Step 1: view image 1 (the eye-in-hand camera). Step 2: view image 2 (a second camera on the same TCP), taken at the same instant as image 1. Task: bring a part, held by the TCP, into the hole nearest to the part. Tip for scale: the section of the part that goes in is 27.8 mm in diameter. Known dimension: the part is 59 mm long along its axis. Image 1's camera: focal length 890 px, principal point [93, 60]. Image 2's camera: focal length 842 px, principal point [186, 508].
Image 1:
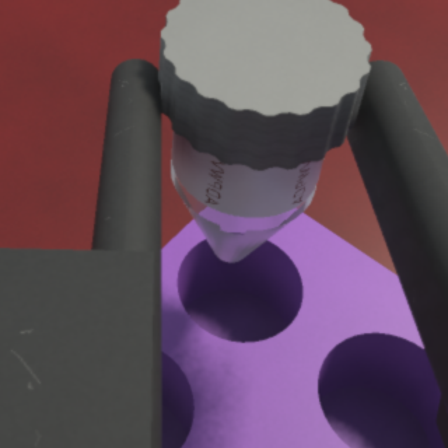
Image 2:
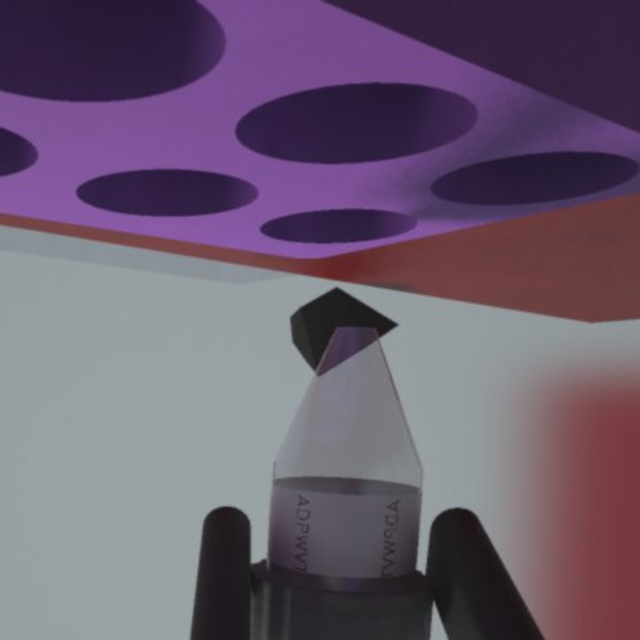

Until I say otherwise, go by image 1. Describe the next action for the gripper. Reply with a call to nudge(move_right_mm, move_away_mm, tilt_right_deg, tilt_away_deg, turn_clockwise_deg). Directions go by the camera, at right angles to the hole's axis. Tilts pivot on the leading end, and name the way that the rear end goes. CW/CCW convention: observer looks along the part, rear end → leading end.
nudge(3.0, 3.0, -2, -3, 0)
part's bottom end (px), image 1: [229, 248]
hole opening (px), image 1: [239, 284]
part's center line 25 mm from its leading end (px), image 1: [242, 171]
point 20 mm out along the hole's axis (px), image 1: [246, 234]
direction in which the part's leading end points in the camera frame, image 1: [0.00, 0.74, 0.68]
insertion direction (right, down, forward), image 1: [0.05, 0.71, 0.70]
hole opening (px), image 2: [337, 227]
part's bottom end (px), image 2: [356, 328]
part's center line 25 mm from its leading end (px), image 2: [347, 465]
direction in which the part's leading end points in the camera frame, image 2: [0.04, -0.99, -0.15]
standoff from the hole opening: 18.3 mm
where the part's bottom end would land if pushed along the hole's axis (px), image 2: [358, 224]
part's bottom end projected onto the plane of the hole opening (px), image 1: [224, 294]
